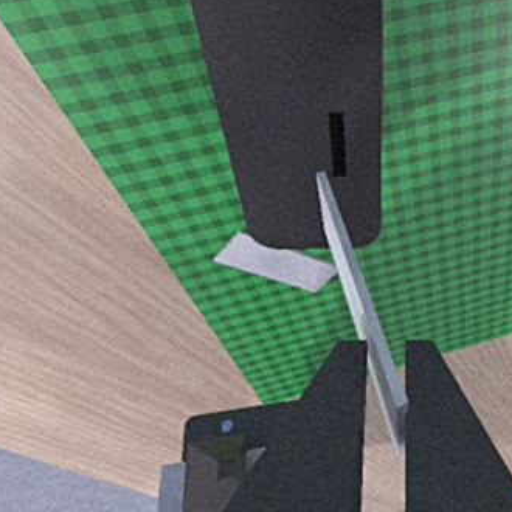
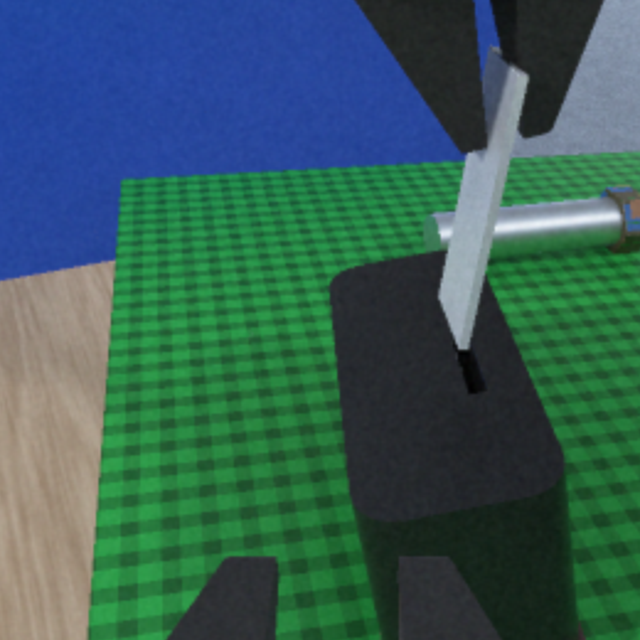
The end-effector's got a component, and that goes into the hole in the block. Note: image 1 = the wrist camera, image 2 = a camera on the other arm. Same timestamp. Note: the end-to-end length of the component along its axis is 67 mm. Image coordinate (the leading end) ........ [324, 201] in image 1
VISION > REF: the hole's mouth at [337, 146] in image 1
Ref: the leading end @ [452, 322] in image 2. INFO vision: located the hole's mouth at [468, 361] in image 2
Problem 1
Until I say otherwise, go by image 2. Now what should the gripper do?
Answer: Tilt the component's tail end 17 degrees left and 3 degrees toward the camera, pivoting on its leading end. Shift the component 2.6 mm right and 7.2 mm away from the camera. Then slide it straight in.
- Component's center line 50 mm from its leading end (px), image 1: [375, 353]
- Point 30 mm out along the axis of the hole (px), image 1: [332, 217]
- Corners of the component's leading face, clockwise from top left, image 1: [316, 172], [324, 170], [332, 228], [325, 230]
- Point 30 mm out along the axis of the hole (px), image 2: [455, 263]
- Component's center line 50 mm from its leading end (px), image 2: [492, 133]
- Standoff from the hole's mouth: 17.5 mm
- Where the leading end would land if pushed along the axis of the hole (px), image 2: [460, 379]
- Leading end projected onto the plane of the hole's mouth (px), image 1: [328, 163]
